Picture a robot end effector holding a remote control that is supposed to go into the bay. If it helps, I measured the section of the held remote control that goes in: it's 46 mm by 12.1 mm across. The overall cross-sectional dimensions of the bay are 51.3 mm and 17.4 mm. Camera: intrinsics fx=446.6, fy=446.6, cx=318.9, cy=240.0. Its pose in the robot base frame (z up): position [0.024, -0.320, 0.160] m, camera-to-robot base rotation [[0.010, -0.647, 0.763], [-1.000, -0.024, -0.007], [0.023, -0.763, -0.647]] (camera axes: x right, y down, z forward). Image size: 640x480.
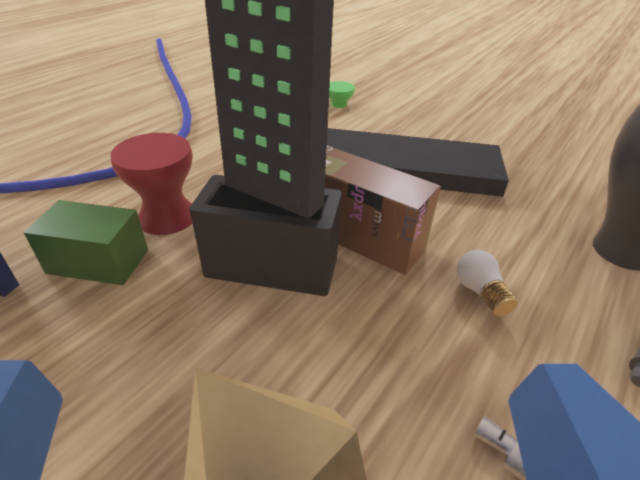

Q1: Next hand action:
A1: Roll the remote control 21.2 deg counterclockwise, as seen from its upper end. Move the remote control 3 mm left. Then push it straight in.
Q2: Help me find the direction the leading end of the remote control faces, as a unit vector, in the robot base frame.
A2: [-0.03, 0.01, -1.00]
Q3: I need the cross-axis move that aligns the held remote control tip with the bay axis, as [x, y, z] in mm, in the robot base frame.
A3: [1.1, 2.9, 0.0]
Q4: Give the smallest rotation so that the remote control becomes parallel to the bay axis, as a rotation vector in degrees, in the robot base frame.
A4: [-1, -2, 0]
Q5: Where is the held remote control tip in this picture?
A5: [273, 195]
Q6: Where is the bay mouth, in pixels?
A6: [267, 199]
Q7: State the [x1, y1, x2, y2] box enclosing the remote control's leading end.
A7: [225, 174, 323, 219]
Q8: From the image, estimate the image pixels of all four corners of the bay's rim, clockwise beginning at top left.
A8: [220, 182], [326, 196], [319, 218], [206, 203]
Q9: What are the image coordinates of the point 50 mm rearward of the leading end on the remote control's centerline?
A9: [269, 84]
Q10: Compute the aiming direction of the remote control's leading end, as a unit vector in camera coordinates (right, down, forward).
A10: [-0.04, 0.78, 0.62]
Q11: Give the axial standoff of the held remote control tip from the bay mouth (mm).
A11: 3 mm
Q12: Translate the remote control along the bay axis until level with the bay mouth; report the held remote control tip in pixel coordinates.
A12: [273, 201]
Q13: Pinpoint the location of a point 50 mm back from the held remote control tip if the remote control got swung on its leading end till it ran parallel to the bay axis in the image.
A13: [267, 85]
